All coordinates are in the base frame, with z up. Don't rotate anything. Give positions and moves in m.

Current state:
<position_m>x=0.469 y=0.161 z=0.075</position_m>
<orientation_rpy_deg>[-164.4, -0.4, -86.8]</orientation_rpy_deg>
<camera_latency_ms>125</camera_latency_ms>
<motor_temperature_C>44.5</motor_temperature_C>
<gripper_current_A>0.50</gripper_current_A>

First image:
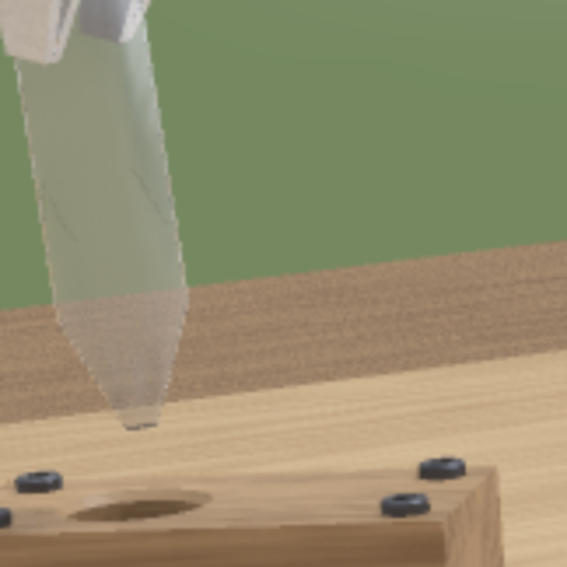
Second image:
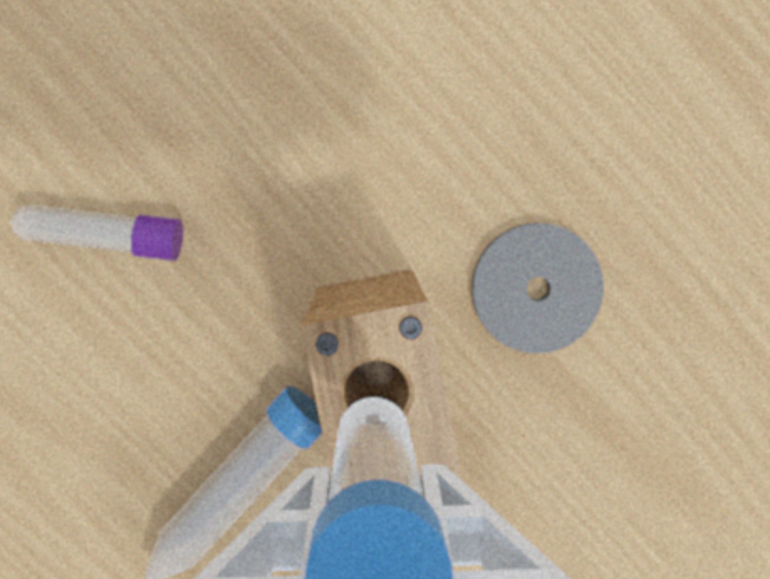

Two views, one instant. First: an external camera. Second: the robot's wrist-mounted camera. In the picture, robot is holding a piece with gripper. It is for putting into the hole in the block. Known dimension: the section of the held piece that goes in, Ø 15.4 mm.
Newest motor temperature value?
44.5 C
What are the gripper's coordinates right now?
x=0.469 y=0.161 z=0.075
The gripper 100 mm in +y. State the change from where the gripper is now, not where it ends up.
x=0.000 y=0.100 z=0.000
